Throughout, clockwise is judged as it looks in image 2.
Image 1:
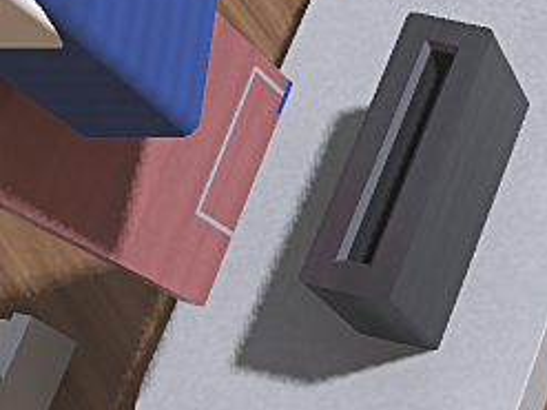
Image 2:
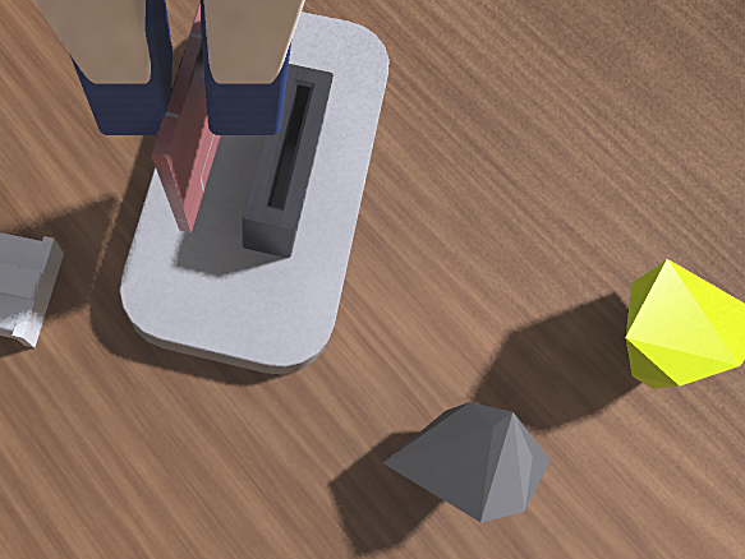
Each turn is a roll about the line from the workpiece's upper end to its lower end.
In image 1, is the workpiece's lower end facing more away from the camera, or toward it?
Away
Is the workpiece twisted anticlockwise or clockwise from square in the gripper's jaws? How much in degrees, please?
Clockwise, 15°
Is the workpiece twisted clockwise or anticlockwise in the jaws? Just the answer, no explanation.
Clockwise
